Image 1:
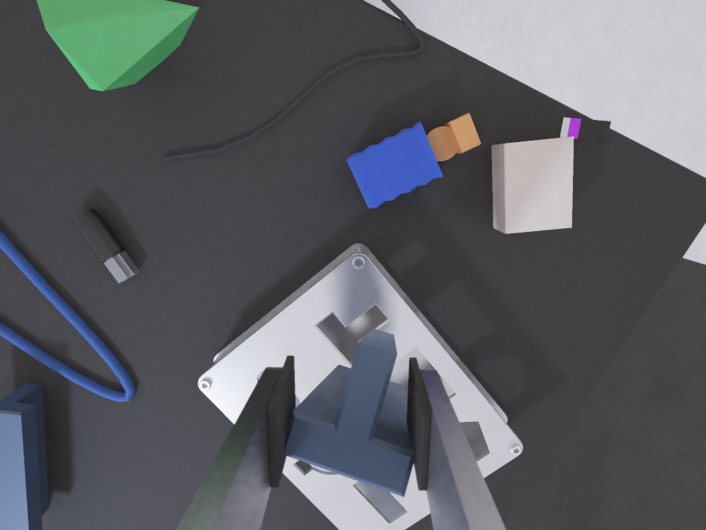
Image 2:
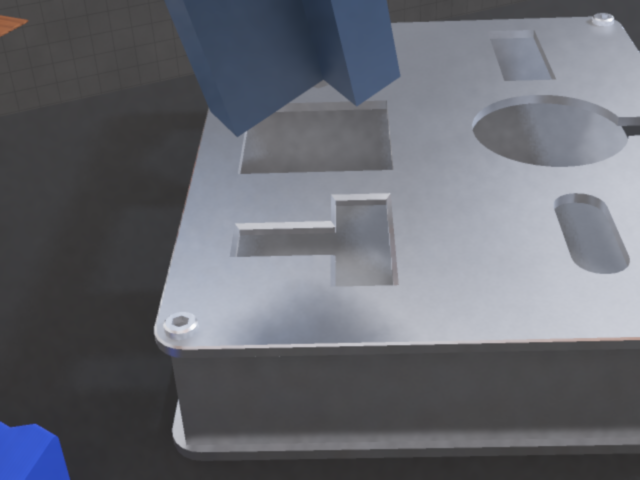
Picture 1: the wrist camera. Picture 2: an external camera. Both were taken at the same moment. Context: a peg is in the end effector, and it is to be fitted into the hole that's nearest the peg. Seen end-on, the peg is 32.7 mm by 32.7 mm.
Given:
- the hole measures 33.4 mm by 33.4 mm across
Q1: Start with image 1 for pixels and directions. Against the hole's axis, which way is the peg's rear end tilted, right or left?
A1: Left
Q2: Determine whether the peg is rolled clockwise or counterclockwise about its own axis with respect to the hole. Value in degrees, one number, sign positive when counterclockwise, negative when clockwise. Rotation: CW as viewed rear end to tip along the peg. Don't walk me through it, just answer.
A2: 35
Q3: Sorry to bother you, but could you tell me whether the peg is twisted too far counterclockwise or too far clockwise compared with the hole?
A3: Counterclockwise
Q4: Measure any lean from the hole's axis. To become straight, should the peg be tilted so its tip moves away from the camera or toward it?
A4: It should be tilted so its tip moves toward the camera.
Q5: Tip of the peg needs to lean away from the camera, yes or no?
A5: No
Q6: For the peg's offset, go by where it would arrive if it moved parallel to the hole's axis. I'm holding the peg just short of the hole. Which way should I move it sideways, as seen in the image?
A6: Left.
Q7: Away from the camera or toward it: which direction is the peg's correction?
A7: Toward the camera.
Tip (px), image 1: (374, 363)
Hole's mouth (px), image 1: (358, 330)
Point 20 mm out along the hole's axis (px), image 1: (358, 345)
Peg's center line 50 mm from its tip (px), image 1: (369, 380)
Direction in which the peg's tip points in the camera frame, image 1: [0.09, 0.11, 0.99]
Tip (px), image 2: (290, 85)
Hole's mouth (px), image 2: (313, 237)
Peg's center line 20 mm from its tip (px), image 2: (266, 9)
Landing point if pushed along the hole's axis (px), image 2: (298, 218)
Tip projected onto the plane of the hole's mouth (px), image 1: (372, 337)
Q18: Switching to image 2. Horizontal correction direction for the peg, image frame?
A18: right
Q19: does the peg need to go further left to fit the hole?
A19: no
